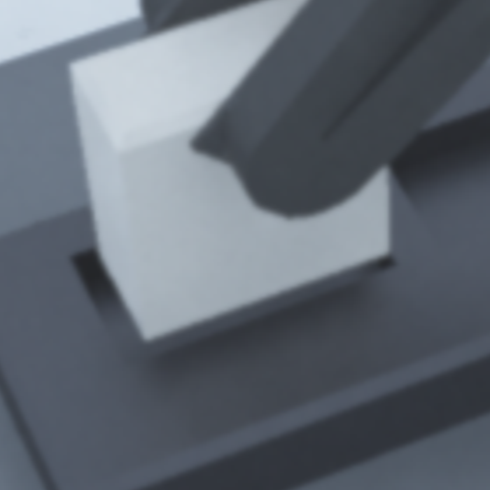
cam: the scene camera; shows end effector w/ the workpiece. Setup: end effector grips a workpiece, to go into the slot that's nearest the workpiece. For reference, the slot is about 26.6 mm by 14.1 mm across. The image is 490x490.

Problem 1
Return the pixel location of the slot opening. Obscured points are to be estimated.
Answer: [232, 260]
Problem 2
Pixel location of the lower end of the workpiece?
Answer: [245, 260]
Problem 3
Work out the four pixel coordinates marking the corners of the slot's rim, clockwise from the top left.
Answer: [68, 256], [333, 162], [397, 265], [125, 366]
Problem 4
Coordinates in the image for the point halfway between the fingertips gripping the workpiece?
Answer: [217, 121]
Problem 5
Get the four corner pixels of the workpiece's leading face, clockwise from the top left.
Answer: [116, 266], [332, 189], [373, 255], [153, 335]
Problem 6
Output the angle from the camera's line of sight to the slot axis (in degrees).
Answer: 40.8°
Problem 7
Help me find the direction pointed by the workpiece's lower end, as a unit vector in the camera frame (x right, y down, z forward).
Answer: [0.01, 0.57, 0.82]
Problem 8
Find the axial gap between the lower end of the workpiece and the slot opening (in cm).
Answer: 0.25 cm
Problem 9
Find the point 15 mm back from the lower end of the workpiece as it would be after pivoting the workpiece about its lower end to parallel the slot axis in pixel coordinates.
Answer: [233, 144]
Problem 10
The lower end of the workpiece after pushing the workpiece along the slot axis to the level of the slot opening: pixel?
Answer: [246, 279]
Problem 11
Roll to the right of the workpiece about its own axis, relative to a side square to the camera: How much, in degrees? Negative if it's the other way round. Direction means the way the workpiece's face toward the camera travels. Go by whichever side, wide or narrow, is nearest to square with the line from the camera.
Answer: 19.4
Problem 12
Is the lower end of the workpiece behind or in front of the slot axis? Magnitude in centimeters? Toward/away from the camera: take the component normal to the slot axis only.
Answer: In front, 0.23 cm
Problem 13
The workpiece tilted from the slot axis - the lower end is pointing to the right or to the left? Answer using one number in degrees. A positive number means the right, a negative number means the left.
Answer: -0.5
